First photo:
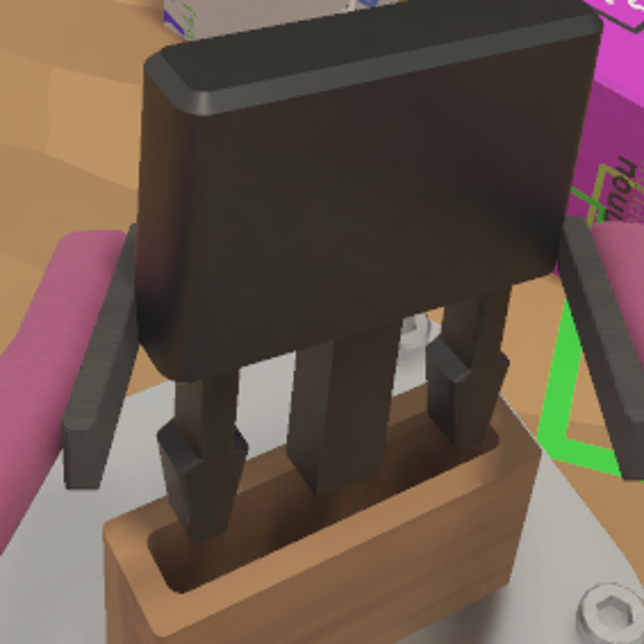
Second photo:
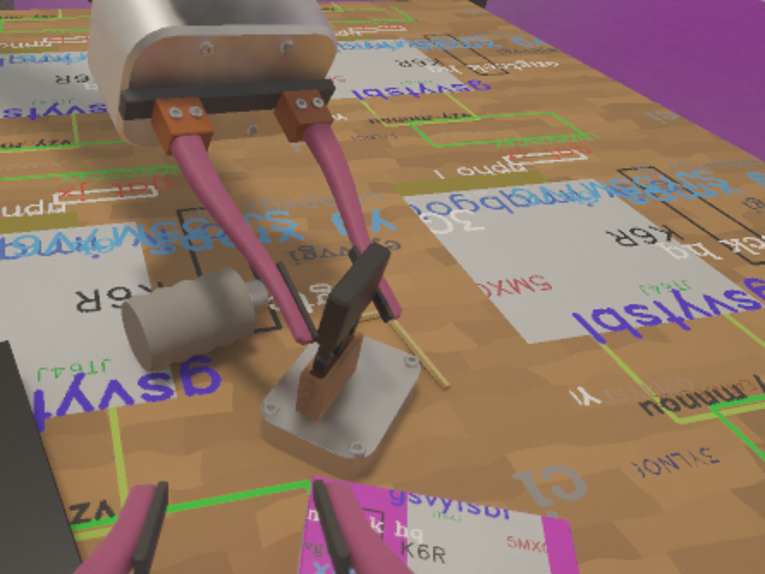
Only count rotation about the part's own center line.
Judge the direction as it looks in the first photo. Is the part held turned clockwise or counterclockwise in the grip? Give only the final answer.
counterclockwise

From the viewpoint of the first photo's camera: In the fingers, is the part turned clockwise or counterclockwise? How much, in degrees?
counterclockwise, 29°

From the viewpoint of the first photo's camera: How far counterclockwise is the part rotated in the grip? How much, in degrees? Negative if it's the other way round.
+29

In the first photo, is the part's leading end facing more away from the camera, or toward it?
away

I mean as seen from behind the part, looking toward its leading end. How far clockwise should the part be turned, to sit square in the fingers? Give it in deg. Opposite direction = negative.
+29
